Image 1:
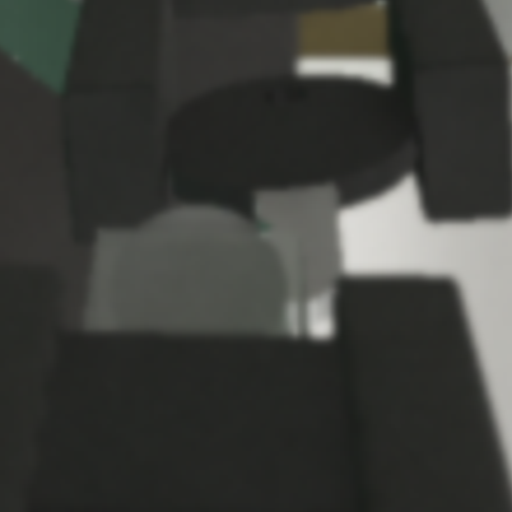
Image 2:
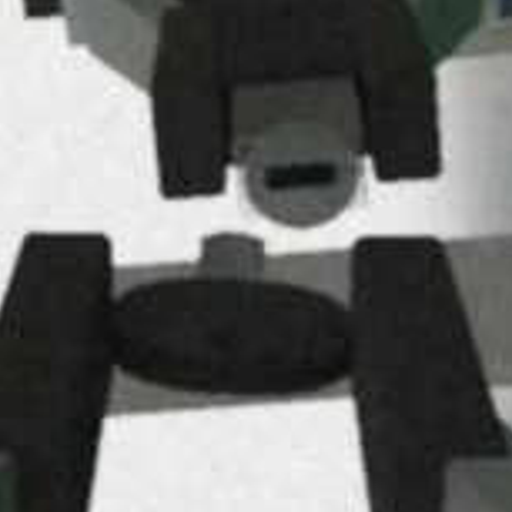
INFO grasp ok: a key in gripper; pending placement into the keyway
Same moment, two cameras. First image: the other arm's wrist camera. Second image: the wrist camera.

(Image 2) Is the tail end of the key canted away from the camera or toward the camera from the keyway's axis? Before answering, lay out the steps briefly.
Tip at [233, 239]
30 mm back along its center line: [231, 332]
If it were straight, that would be at [232, 368]
The difference has a component of 35.5 px toward the camera
At about 9.87 px/mm, that's 35.5 / 9.87 = 3.6 mm
Its tail end leans asin(3.6 / 30) = 7° that way, so its tip points away from the camera
Answer: toward
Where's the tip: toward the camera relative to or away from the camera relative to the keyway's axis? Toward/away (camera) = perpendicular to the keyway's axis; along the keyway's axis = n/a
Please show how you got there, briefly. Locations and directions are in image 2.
Image 2: tip at [233, 239], keyway at [300, 176]
Image 1: tip at [303, 314], keyway at [198, 291]
Let g be the gap along the axis, d the offset away from image 2's camera, and s the offset to the right in image 2
s ≈ -8.0 mm
In image 2 it looks 6.2 mm out along the axis: 0.36 g + 0.93 d + 0.06 s = 6.2
In image 1 it looks -1.6 mm out along the axis: 0.39 g - 0.92 d - 0.03 s = -1.6
Solving: g = 6.4 mm, d = 4.7 mm
Answer: away
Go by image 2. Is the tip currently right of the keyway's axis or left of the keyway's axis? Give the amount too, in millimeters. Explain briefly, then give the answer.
Tip at [233, 239], keyway at [300, 176]
Gap along the axis ≈ 6.4 mm
Pushed straight in, it lands at [233, 217]
Its miss has a component of 69.4 px left
Scale that way ≈ 8.71 px/mm
Offset = 69.4 / 8.71 = 8.0 mm
Answer: left, 8.0 mm
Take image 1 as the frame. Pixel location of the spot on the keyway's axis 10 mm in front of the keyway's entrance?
[199, 241]
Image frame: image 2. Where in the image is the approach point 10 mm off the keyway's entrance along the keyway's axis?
[304, 209]
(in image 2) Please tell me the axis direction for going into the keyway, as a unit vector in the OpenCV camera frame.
[0.01, -0.24, 0.97]
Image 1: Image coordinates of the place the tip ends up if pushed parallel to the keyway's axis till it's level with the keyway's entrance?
[306, 349]
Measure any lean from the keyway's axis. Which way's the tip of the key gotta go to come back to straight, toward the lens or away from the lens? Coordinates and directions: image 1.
Toward
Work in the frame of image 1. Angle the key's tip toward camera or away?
toward
